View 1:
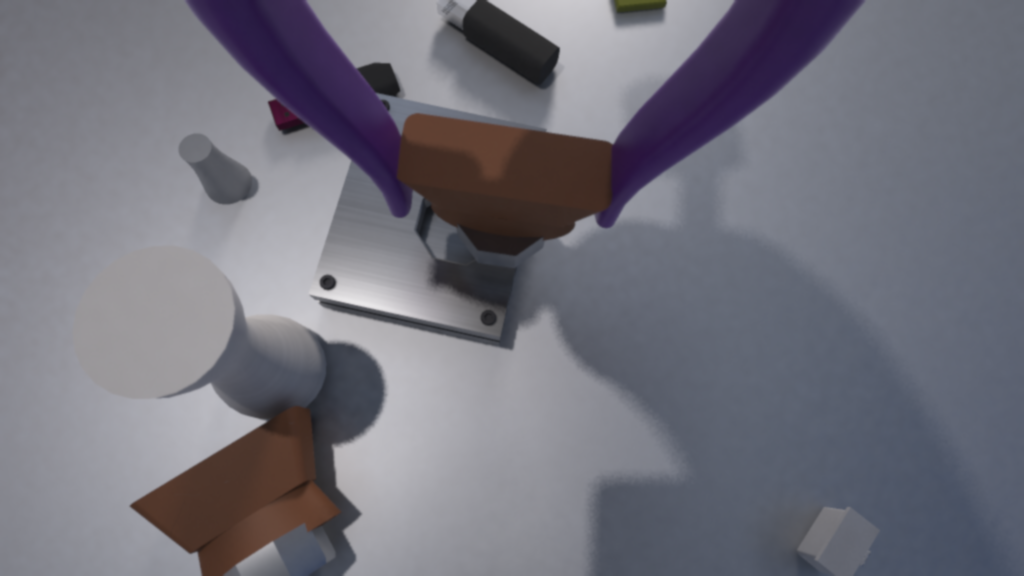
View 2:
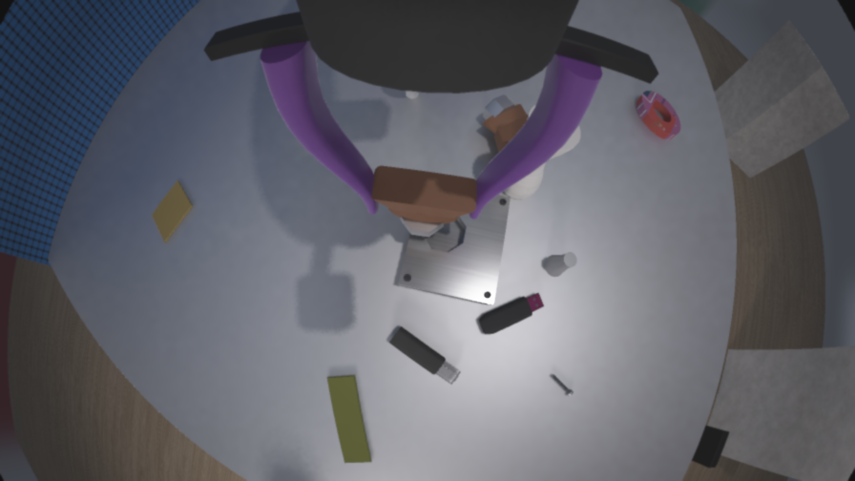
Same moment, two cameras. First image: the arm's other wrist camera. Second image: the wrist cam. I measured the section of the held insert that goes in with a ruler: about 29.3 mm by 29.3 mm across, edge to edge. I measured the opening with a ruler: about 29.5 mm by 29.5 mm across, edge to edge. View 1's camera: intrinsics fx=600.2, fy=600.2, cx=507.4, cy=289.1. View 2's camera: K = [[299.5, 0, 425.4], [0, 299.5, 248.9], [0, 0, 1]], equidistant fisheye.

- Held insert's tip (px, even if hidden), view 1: (502, 226)
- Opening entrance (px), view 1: (459, 222)
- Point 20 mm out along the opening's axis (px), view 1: (456, 200)
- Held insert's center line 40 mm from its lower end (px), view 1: (505, 173)
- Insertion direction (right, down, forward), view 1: [-0.03, 0.27, 0.96]
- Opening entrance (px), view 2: (444, 230)
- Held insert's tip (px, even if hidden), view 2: (423, 216)
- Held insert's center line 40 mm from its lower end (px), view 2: (423, 193)
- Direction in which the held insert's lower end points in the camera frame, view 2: [-0.02, 0.21, 0.98]
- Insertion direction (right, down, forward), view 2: [-0.02, 0.21, 0.98]
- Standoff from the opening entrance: 13.3 mm
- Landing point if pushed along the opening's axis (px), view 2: (423, 221)
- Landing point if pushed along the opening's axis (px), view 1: (501, 240)
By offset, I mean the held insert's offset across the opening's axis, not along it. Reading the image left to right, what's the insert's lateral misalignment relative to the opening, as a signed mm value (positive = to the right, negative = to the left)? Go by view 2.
-16.4 mm
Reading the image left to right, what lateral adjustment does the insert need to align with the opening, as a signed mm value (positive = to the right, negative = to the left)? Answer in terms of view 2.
+16.4 mm
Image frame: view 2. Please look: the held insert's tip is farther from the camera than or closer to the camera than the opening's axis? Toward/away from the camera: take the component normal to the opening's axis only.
Farther
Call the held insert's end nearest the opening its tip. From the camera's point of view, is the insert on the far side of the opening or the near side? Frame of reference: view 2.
The far side
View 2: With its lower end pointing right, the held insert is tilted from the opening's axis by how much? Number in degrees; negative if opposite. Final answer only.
0
